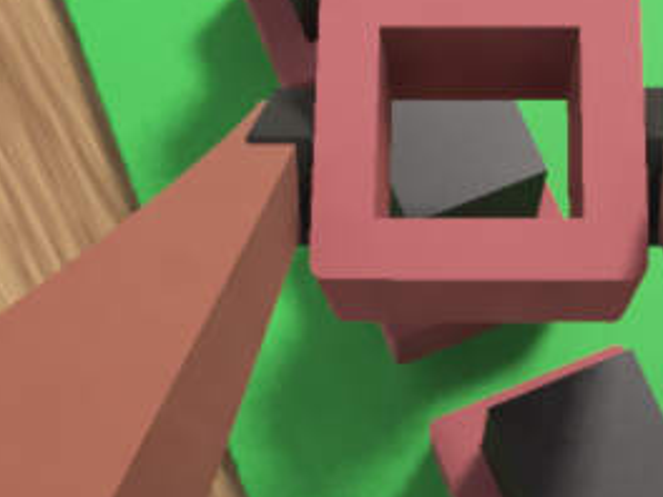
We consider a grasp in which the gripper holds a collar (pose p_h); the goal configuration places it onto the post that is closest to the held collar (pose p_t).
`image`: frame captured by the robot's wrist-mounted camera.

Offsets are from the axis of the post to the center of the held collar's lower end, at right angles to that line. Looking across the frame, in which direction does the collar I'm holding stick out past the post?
To the right.

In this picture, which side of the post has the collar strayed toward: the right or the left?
It has strayed toward the right.

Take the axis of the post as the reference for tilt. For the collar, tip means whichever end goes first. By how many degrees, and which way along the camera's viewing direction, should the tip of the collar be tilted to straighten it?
1.8° toward the camera

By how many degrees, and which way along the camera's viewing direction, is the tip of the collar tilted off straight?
1.8° away from the camera

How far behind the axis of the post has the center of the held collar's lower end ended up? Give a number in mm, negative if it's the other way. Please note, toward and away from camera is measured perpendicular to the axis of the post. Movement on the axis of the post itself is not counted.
-15.5

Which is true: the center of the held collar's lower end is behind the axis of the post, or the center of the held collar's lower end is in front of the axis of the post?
in front

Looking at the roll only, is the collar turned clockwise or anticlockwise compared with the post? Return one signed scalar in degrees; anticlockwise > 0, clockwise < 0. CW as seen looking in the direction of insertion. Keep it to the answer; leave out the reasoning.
-23.3

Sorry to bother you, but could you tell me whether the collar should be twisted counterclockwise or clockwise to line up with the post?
Counterclockwise

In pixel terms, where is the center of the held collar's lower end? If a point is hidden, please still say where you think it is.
(478, 183)

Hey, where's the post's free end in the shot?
(449, 132)

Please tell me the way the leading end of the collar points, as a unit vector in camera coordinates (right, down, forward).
[0.03, 0.25, 0.97]

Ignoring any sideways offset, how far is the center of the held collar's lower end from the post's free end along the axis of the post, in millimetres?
21.2 mm

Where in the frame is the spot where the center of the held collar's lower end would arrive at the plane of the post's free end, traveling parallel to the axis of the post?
(475, 238)

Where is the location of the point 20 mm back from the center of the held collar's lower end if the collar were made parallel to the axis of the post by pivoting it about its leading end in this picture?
(483, 116)
